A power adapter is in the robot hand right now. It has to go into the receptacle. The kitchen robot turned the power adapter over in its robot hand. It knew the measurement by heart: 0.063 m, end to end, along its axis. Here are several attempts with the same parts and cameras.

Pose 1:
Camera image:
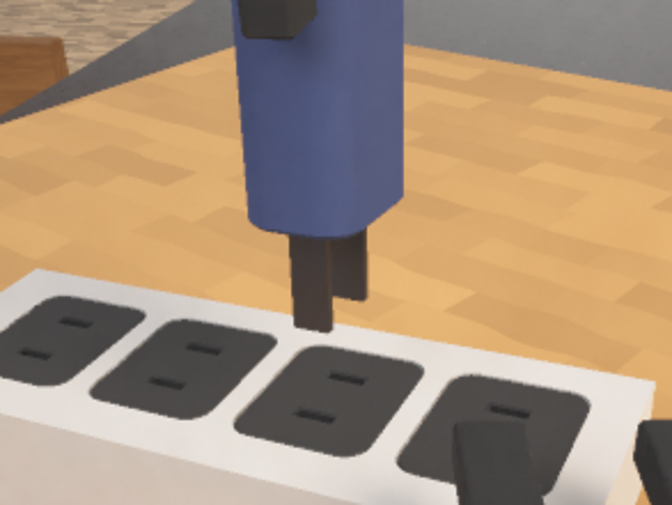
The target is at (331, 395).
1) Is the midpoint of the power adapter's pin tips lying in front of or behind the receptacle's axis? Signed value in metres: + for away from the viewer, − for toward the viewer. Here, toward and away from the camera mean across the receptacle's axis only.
-0.0047
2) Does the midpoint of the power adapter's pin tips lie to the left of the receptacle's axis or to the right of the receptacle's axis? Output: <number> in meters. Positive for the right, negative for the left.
0.0011
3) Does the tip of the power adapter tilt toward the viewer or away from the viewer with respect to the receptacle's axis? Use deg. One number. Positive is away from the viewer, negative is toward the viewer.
-3
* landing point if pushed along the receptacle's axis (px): (338, 410)
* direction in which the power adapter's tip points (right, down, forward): [0.03, 0.86, 0.50]

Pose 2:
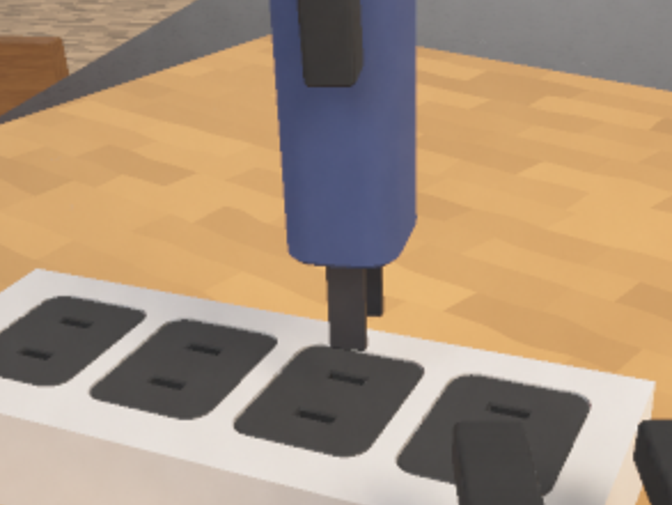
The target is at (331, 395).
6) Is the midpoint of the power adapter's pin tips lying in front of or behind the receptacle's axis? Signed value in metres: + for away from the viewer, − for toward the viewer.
0.0073
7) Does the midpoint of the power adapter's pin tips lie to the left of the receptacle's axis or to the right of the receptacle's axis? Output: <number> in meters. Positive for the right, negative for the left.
0.0054
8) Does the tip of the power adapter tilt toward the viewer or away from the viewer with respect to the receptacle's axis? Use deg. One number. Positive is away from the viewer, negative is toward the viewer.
-2
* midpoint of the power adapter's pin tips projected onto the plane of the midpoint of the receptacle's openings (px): (359, 371)
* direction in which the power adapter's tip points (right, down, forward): [0.04, 0.85, 0.52]

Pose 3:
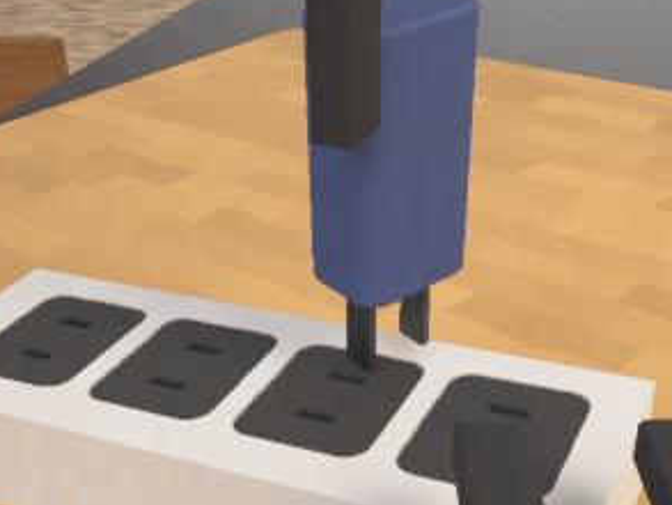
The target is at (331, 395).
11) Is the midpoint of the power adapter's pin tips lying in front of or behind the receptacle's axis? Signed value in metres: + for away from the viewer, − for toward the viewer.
0.0117
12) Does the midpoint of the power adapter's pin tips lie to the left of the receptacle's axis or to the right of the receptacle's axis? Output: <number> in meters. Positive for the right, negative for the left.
0.0105
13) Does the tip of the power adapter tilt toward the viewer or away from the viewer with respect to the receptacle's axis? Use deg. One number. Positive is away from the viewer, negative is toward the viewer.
5
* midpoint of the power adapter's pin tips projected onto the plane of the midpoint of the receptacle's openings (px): (388, 357)
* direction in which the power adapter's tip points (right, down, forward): [0.02, 0.78, 0.62]

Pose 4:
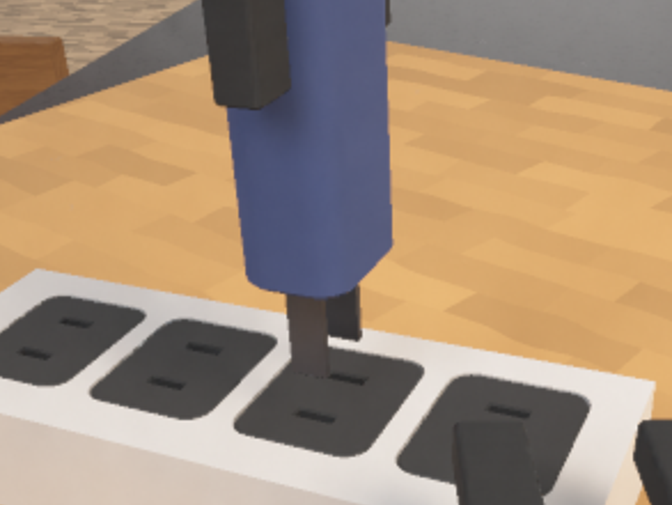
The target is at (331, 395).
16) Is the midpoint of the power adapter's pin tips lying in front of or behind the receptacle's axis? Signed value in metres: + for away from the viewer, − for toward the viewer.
0.0000
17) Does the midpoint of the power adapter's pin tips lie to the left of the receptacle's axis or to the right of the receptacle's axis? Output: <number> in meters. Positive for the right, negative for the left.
0.0000
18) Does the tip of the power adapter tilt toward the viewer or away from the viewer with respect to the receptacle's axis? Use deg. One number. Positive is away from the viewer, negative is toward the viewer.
0
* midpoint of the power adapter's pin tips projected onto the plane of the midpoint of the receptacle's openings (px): (331, 395)
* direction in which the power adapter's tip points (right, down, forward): [0.06, 0.83, 0.55]

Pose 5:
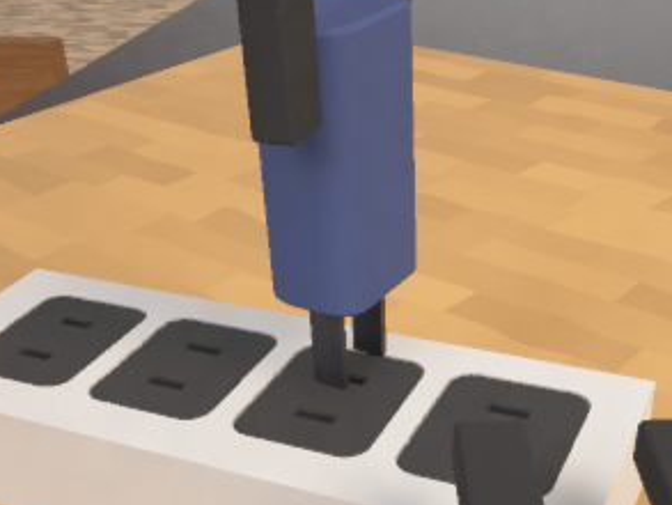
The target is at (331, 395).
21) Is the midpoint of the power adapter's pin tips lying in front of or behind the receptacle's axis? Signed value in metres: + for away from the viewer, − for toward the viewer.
0.0083
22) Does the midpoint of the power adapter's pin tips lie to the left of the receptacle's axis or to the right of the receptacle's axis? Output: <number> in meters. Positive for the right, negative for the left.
0.0039
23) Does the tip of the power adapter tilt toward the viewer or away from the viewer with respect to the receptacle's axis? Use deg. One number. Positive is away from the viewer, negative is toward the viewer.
0
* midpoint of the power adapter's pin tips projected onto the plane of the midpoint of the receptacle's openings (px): (351, 369)
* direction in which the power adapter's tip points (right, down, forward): [0.06, 0.83, 0.55]

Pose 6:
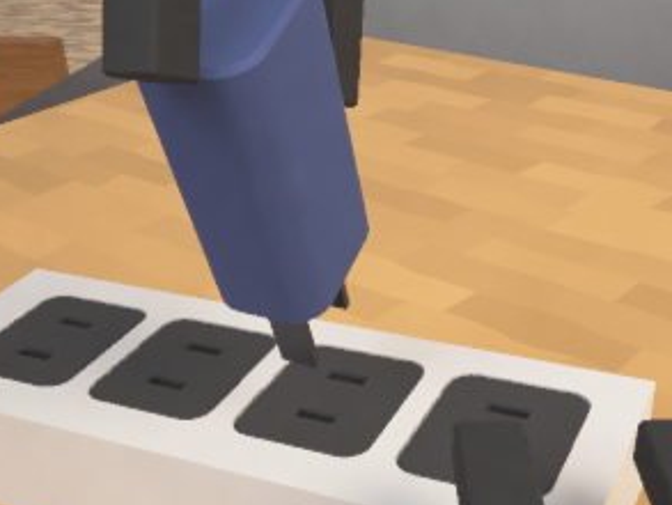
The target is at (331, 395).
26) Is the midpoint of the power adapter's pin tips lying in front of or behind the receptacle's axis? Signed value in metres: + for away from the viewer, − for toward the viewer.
-0.0001
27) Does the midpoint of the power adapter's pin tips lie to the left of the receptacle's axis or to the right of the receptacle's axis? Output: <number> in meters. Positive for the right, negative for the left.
-0.0016
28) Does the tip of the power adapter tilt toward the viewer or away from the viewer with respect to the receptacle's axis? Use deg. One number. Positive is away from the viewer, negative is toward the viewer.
21
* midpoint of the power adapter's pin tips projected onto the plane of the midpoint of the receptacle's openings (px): (322, 396)
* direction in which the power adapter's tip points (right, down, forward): [0.16, 0.57, 0.80]

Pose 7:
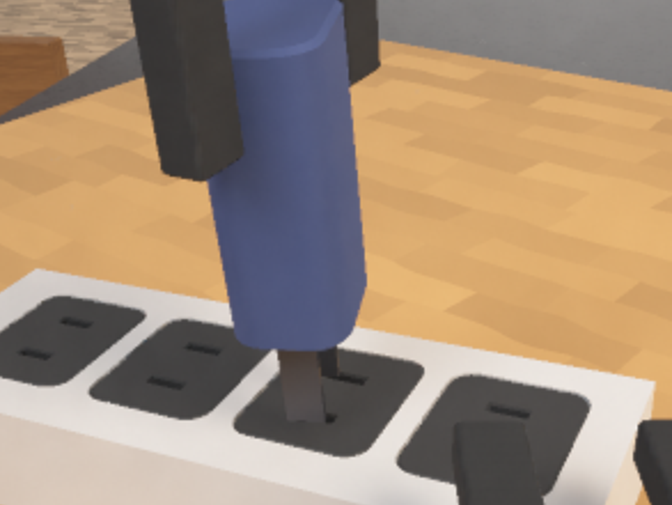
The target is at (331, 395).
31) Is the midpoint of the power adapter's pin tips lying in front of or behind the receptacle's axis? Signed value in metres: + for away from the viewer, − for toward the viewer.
-0.0050
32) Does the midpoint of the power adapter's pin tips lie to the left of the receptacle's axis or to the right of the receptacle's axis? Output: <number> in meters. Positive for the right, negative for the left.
-0.0028
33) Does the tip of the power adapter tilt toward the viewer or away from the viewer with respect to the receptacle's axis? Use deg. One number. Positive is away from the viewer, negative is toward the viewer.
4
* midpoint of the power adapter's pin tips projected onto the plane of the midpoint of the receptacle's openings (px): (316, 413)
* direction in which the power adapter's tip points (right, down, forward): [0.09, 0.79, 0.60]

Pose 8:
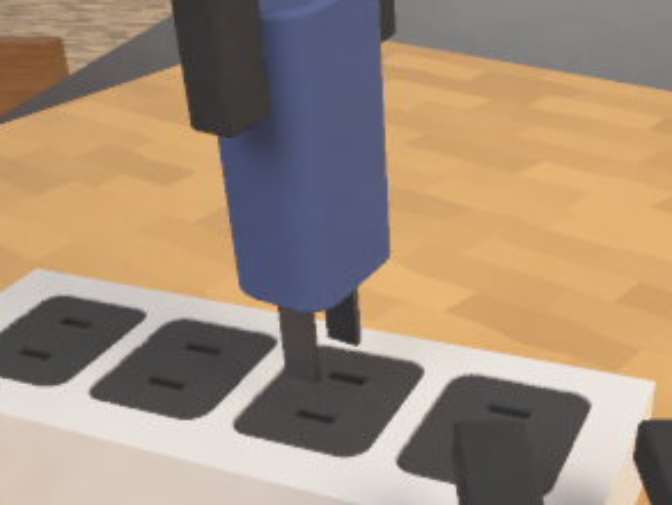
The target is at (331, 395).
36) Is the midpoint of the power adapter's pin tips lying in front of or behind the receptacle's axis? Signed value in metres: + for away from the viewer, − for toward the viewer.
0.0018
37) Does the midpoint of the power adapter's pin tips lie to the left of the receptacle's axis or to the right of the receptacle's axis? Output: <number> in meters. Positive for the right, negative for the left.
-0.0007
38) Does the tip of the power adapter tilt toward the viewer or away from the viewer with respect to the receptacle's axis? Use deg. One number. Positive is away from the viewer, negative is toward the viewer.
4
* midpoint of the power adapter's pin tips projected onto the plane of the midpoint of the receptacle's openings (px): (326, 390)
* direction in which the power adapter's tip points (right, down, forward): [0.07, 0.79, 0.60]
